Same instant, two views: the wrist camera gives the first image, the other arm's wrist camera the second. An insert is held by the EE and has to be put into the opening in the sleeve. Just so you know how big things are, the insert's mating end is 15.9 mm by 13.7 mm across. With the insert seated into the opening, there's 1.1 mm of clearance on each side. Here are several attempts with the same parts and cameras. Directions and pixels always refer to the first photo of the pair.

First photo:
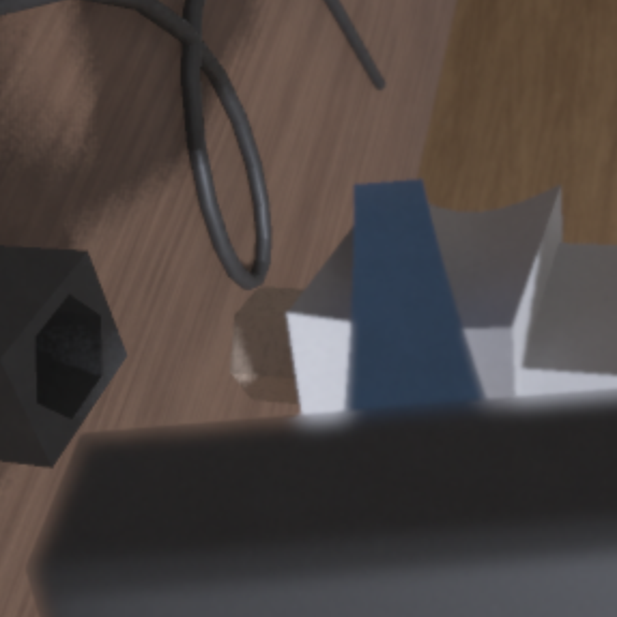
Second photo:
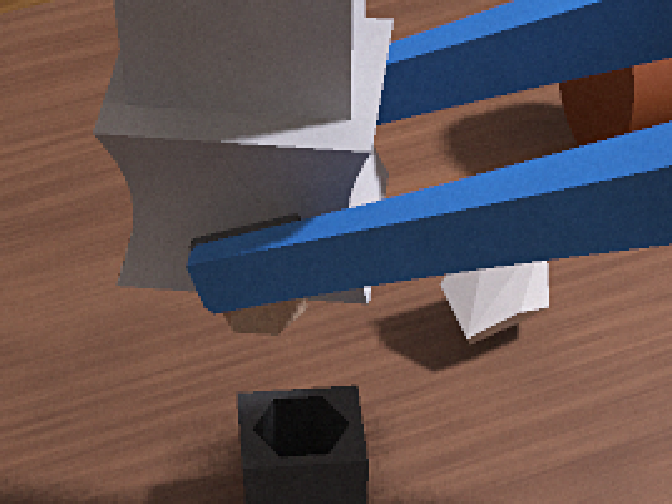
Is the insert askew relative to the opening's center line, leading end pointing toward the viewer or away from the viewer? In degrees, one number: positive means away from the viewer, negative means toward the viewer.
1
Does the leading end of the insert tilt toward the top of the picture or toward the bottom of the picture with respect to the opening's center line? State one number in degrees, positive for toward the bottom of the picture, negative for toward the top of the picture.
1
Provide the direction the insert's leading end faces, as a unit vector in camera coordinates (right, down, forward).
[-0.95, -0.04, 0.30]

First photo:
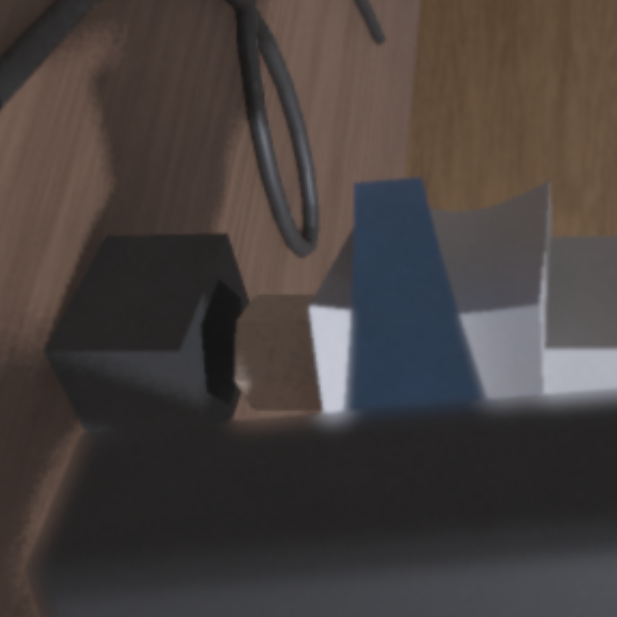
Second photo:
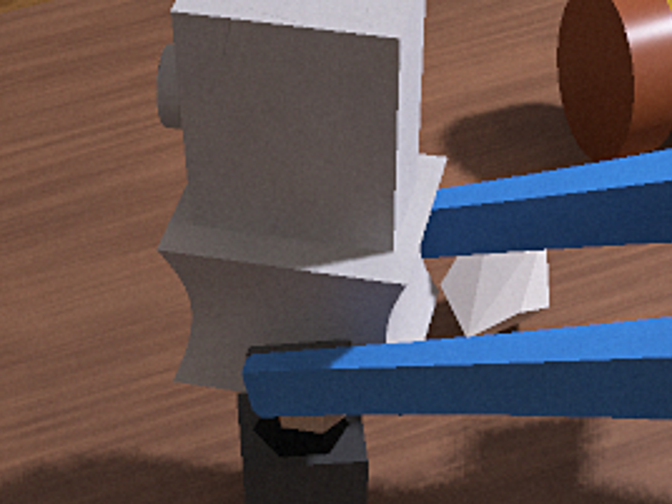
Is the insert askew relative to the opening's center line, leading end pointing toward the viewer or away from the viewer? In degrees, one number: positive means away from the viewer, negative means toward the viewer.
0
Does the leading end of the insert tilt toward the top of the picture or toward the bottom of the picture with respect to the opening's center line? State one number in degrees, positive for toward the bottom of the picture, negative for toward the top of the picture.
0
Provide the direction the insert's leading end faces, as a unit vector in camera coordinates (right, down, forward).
[-0.98, 0.02, 0.21]

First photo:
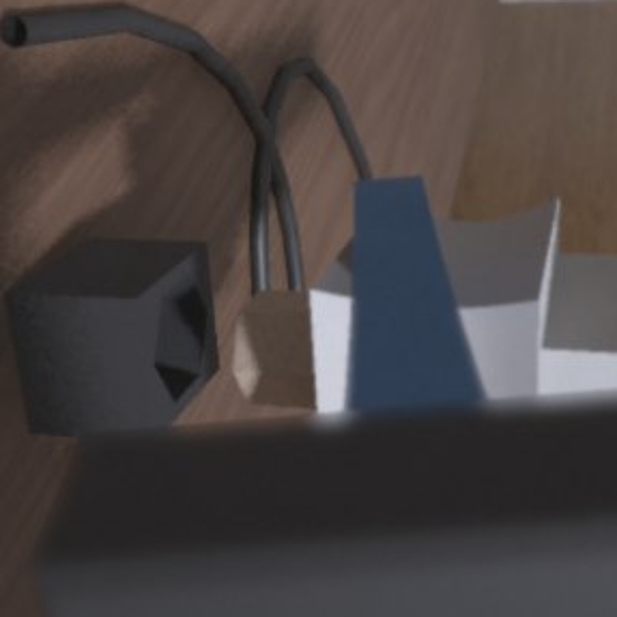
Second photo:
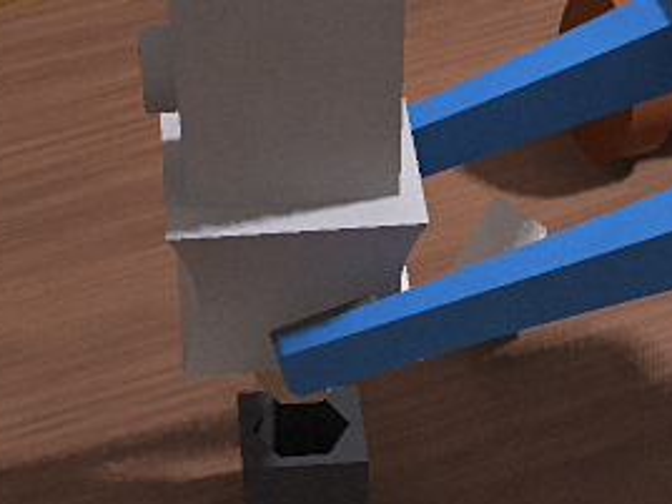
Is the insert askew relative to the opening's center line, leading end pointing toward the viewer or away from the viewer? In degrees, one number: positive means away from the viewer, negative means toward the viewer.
0
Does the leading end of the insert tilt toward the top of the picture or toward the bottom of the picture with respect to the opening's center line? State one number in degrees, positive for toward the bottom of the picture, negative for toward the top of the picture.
0
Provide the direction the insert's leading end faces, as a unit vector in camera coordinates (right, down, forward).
[-0.97, -0.03, 0.22]

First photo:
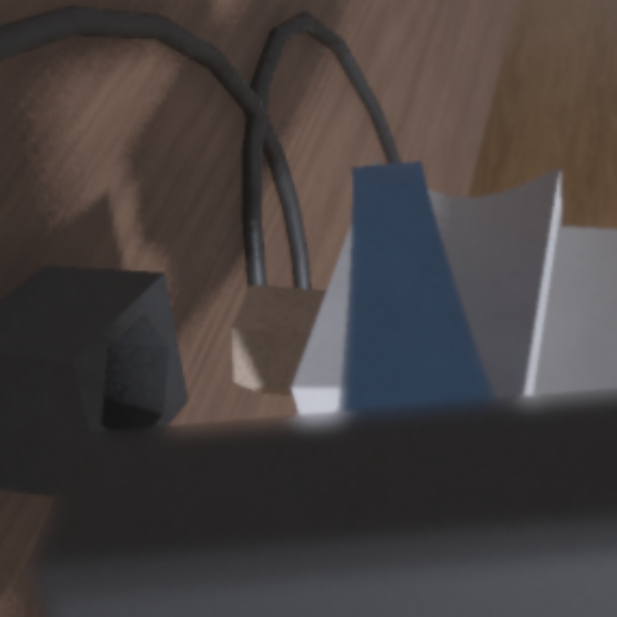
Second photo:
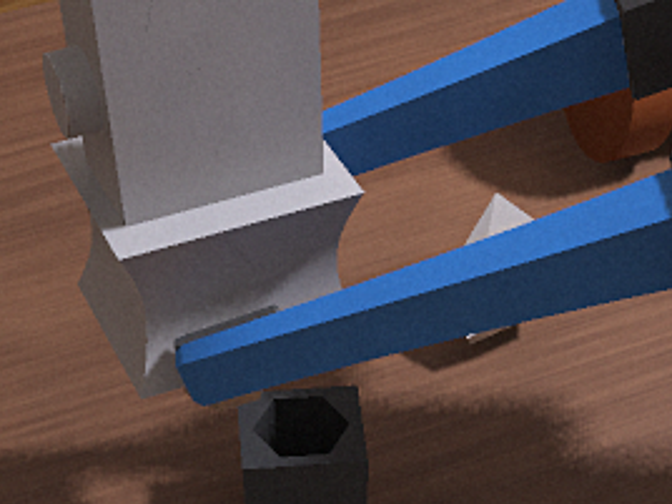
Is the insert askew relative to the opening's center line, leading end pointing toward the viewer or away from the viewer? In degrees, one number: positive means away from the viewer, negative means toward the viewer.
-1
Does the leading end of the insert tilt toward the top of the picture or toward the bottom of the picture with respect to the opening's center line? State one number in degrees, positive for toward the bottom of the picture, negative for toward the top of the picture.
-1
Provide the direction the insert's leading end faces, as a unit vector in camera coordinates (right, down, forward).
[-0.96, -0.06, 0.26]

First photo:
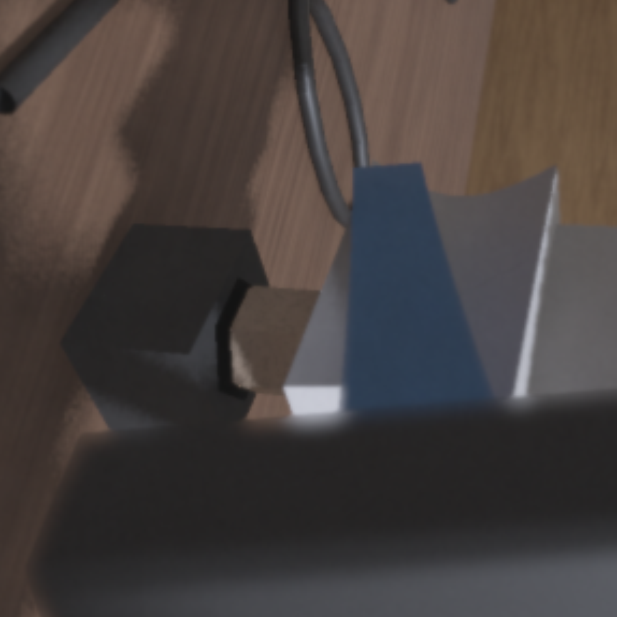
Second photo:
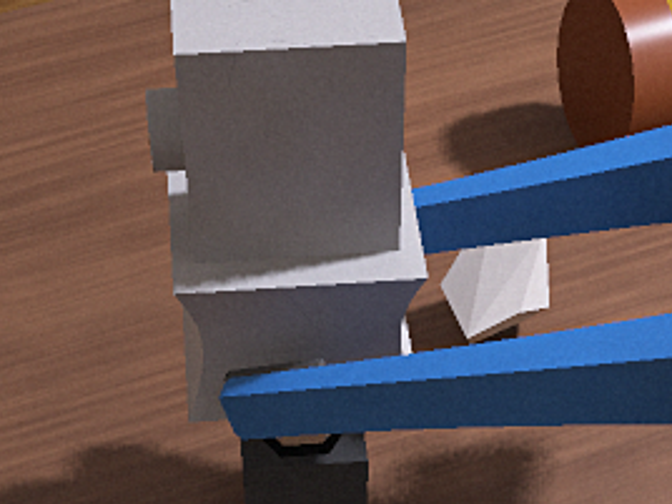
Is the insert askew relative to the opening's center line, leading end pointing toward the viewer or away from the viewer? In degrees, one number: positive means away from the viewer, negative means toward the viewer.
0
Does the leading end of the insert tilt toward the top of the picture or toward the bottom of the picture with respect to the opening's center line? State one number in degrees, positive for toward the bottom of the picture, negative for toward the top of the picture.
0
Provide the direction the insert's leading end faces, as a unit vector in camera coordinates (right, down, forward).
[-0.96, -0.05, 0.29]
